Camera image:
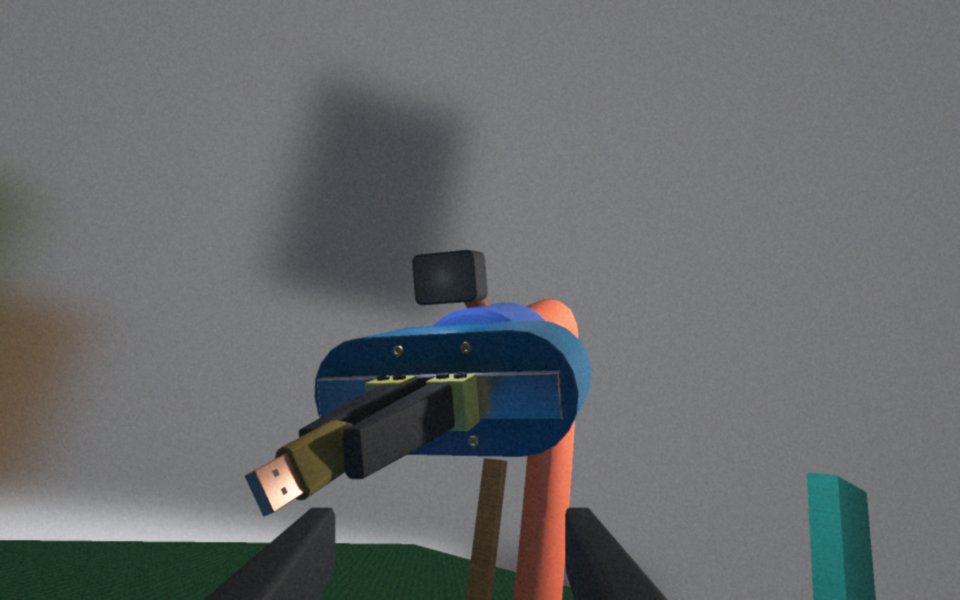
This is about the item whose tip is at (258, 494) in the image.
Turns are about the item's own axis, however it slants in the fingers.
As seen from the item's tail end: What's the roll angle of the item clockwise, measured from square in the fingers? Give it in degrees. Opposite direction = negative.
23
